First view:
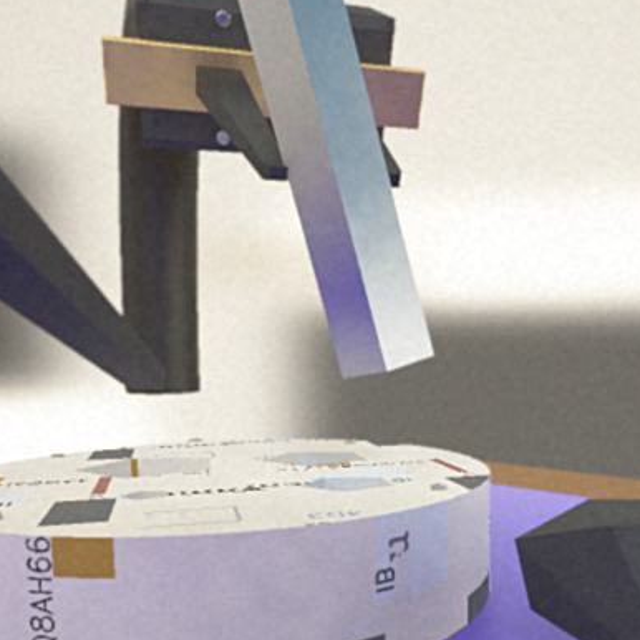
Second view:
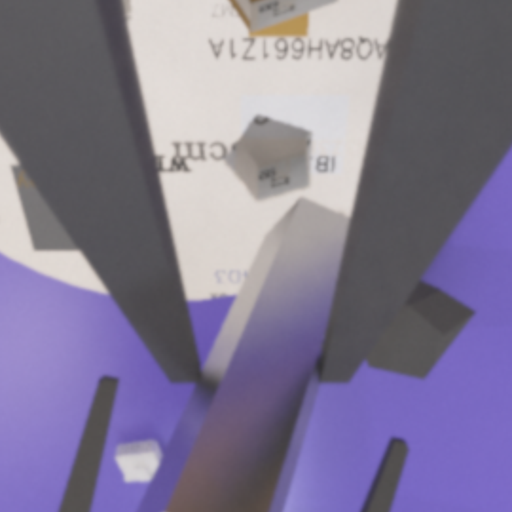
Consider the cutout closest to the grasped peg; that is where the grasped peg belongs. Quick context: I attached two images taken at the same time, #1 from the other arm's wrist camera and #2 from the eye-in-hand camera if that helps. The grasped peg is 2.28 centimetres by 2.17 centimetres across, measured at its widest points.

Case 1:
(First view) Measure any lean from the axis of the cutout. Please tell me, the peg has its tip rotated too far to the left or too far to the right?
Too far to the right.
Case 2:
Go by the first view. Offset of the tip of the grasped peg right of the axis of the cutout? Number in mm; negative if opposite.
10.6
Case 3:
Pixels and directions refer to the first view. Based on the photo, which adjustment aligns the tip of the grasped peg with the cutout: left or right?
Left
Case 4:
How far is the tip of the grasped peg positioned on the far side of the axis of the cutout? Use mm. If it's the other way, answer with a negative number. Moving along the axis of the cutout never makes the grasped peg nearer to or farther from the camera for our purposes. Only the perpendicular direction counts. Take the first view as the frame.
-2.8
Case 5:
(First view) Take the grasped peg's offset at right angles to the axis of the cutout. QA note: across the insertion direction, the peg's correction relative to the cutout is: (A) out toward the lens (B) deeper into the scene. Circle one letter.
B
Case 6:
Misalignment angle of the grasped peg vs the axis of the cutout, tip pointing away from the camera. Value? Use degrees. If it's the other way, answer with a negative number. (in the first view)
4.4
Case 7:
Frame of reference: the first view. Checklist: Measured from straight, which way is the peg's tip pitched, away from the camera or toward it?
The tip is pitched 4.4° away from the camera.
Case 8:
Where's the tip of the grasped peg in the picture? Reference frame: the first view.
(388, 365)
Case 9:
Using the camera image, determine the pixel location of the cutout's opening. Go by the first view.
(347, 482)
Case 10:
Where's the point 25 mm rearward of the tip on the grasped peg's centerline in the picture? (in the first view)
(362, 265)
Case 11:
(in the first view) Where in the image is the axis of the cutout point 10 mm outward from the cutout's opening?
(347, 443)
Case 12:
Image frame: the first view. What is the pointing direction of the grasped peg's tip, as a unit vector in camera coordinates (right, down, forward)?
[0.25, 0.95, 0.18]
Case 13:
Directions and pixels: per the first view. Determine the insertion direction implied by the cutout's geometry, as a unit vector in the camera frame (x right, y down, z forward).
[0.01, 1.00, 0.10]
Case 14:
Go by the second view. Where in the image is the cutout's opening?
(272, 160)
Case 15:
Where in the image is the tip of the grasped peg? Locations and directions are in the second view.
(314, 242)
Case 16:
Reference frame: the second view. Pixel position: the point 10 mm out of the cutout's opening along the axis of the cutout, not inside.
(272, 179)
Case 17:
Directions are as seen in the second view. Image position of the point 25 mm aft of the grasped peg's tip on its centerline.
(290, 307)
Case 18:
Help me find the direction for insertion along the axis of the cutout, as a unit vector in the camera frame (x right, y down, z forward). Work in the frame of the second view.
[0.00, -0.73, 0.69]
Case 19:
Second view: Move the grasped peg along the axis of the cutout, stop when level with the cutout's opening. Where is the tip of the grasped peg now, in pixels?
(308, 179)
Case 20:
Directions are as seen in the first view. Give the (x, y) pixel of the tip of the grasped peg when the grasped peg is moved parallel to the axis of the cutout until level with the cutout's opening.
(390, 483)
